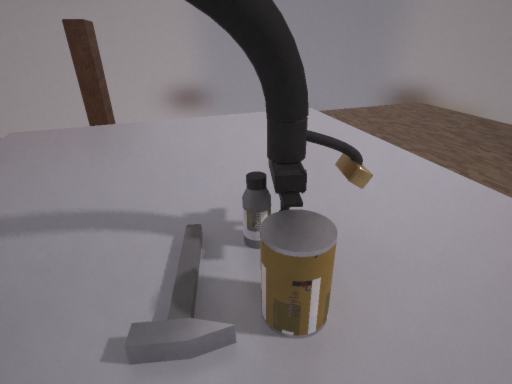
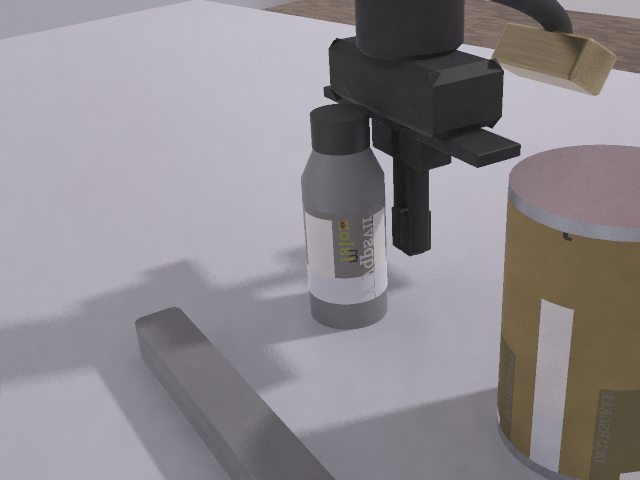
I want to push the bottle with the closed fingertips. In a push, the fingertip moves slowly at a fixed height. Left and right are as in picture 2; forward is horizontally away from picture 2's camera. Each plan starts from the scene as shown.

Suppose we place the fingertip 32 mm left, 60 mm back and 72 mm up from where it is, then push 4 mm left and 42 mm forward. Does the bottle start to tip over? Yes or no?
Yes

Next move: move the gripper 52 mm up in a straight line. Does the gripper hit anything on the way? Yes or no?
No

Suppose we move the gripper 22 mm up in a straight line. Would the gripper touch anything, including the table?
No.

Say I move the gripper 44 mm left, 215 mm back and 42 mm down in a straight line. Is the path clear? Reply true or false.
false
